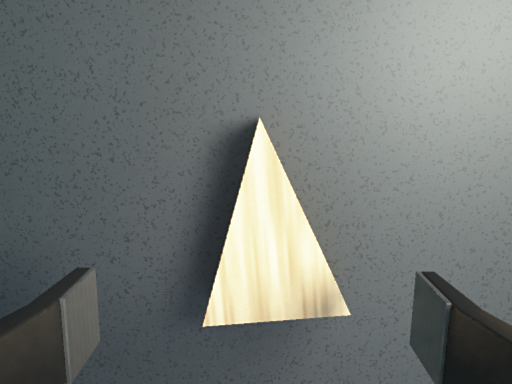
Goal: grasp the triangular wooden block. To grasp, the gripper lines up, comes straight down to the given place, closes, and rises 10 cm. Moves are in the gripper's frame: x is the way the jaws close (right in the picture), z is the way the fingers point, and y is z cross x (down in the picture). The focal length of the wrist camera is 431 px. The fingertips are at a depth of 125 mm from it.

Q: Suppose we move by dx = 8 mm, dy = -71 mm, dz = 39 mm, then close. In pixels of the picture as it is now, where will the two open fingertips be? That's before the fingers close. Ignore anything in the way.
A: [148, 64] and [411, 67]

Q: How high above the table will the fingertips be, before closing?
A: 10 mm

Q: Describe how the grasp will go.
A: The fingers miss it, and close on air.
